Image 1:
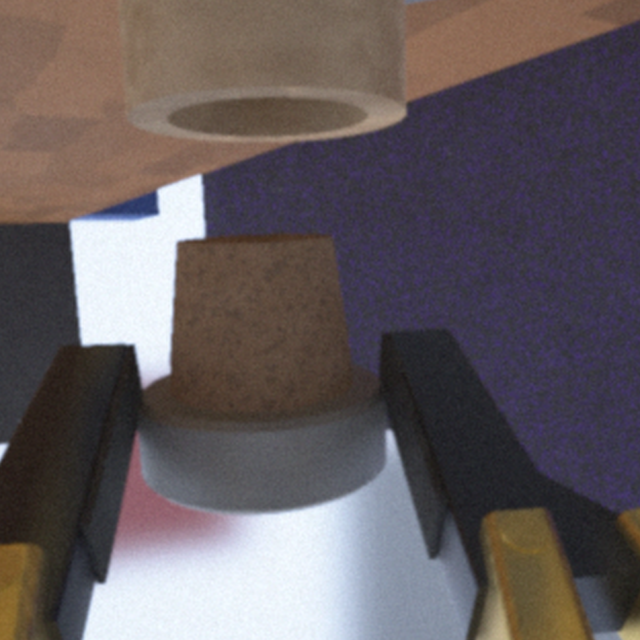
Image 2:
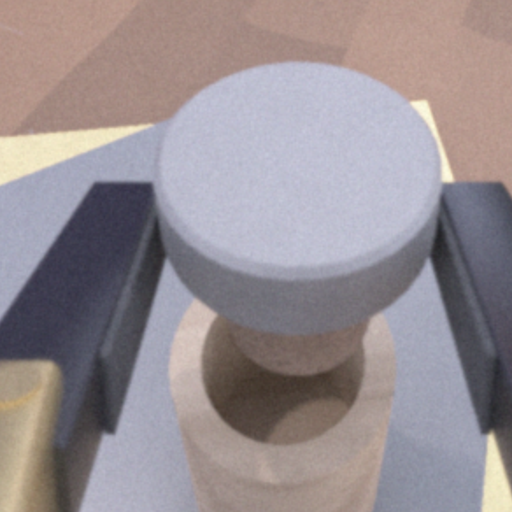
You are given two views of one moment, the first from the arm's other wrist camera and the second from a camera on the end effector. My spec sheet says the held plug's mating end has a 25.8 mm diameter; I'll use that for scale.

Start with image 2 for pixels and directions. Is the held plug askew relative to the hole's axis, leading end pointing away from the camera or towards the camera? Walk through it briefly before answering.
If it were straight, the held plug would be seen about 29° from end-on
It's seen about 33° from end-on
Its tail end leans 33 - 29 = 4° away from the camera, so its leading end points towards the camera
Answer: Towards
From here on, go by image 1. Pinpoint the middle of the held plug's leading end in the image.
[255, 238]
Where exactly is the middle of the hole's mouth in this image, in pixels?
[268, 119]
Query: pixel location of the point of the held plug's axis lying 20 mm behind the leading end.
[262, 378]
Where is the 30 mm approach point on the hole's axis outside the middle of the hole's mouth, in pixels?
[277, 342]
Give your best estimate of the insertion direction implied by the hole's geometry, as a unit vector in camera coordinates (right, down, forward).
[-0.03, -0.98, -0.17]
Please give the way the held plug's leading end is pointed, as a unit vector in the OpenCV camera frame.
[-0.03, -0.97, -0.24]
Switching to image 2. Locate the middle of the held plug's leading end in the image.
[298, 305]
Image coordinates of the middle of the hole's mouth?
[283, 356]
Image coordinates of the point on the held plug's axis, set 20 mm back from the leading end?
[298, 217]
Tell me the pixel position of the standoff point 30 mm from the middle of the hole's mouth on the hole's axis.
[280, 250]
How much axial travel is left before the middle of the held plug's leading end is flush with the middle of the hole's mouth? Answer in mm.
15.5 mm
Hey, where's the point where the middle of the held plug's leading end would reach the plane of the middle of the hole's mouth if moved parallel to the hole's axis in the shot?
[298, 355]
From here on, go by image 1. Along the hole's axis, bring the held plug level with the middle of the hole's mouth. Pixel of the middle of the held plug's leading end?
[249, 120]
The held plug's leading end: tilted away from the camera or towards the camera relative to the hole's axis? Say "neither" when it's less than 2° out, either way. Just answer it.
Towards
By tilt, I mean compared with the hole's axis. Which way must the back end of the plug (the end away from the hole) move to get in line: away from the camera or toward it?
Toward it
